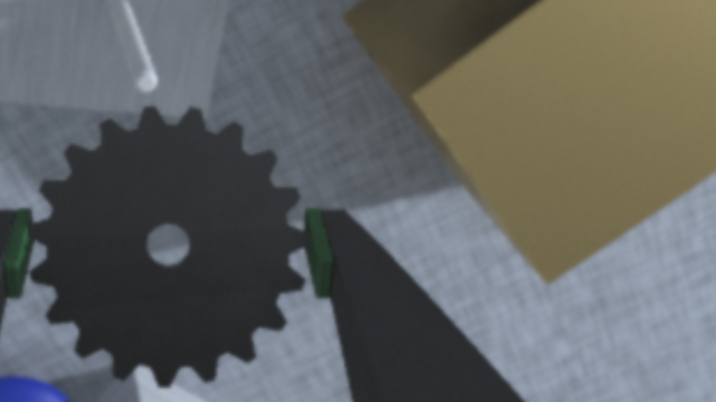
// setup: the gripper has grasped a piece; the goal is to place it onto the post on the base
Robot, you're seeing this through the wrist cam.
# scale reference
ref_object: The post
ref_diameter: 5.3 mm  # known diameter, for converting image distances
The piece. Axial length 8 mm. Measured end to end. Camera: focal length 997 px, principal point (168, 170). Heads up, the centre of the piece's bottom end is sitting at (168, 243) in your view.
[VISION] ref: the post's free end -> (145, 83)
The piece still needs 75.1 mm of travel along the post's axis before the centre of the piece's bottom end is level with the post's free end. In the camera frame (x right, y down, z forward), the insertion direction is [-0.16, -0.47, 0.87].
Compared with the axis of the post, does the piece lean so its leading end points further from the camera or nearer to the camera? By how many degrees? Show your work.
If it were straight, the piece would be seen about 34° from end-on
It's seen about 2° from end-on
Its rear end leans 34 - 2 = 32° nearer to the camera, so its leading end points further from the camera
Final answer: 32 deg further
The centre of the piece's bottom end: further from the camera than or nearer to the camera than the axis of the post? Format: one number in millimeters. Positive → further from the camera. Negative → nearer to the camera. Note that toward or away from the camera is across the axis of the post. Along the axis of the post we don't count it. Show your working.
Leading end at (168, 243), post at (145, 83)
Gap along the axis ≈ 75.1 mm
Pushed straight on, it lands at (114, 60)
Its miss has a component of 30.4 px nearer to the camera
Scale that way ≈ 4.14 px/mm
Offset = 30.4 / 4.14 = 7.3 mm
Final answer: -7.3
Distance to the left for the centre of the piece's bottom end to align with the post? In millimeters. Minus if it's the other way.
-5.0
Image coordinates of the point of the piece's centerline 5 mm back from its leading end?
(168, 245)
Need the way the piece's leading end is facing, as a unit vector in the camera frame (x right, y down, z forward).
[0.00, 0.03, 1.00]
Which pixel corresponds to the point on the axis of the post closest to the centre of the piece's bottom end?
(210, 270)
